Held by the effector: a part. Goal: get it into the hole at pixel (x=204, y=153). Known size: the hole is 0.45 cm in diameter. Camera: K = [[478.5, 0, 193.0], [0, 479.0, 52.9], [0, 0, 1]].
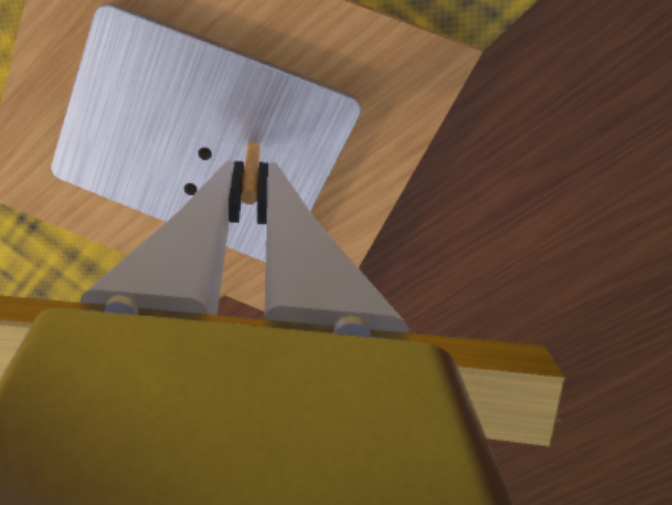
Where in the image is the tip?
(253, 147)
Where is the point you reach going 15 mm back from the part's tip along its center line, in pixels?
(251, 173)
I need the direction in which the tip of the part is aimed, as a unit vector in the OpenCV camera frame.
[0.16, -0.28, 0.95]
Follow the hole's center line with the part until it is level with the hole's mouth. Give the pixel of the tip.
(253, 144)
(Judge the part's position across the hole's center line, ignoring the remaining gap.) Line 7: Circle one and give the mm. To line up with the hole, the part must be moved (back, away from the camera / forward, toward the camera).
Back, away from the camera, 7 mm
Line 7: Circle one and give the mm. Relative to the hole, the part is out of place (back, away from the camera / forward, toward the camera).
Forward, toward the camera, 7 mm
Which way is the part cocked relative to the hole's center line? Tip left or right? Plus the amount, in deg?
0 degrees
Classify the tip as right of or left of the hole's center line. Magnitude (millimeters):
14 mm right
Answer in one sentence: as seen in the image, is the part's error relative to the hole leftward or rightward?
Its error is rightward.
